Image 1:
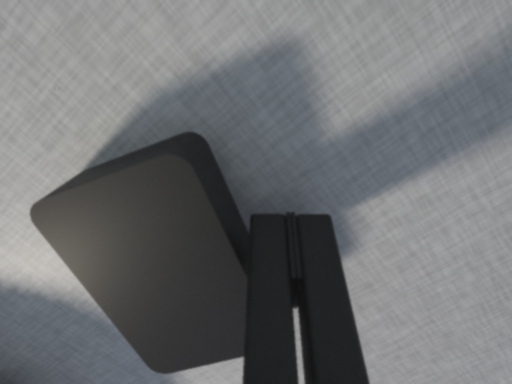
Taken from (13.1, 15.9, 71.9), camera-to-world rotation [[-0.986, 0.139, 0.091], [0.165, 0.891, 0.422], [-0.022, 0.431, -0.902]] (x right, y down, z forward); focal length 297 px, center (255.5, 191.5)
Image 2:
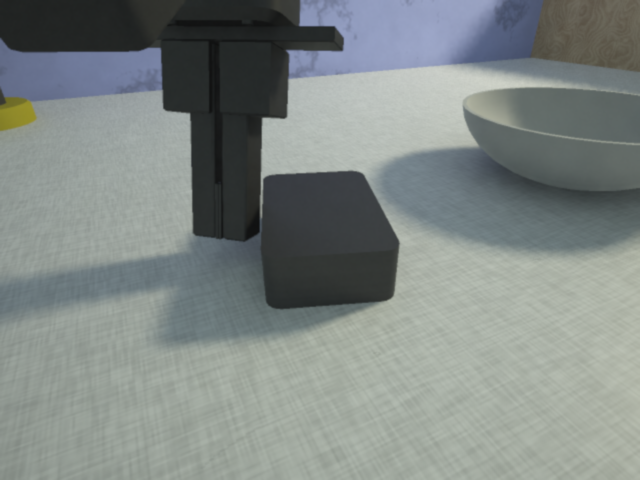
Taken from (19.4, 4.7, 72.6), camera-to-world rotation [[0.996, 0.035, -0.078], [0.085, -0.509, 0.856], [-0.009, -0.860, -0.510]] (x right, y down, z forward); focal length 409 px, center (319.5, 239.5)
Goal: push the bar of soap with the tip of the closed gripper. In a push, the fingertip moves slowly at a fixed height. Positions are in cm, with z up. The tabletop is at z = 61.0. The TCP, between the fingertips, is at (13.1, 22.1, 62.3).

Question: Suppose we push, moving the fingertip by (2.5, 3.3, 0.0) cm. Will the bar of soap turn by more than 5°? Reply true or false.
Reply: true

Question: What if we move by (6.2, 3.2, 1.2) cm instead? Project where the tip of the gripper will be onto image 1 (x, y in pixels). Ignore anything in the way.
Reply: (148, 329)

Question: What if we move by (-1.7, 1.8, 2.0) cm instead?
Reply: (350, 298)
